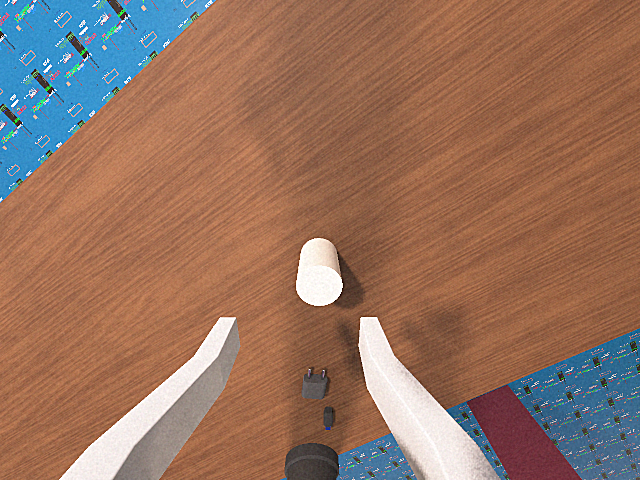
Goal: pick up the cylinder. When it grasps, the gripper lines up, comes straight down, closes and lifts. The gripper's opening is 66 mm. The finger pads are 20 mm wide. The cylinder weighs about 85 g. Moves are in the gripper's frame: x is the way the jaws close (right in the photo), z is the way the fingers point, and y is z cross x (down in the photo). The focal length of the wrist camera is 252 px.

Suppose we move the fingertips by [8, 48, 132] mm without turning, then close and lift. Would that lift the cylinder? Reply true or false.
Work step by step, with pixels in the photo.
Open fingertips: [285, 283] and [345, 283]
Their height above the table: 23 mm
Way in: clear.
The fingers overlap it by 45 mm from their tips.
They meet a corner or a slope.
That's too steep for friction to hold.
Answer: false
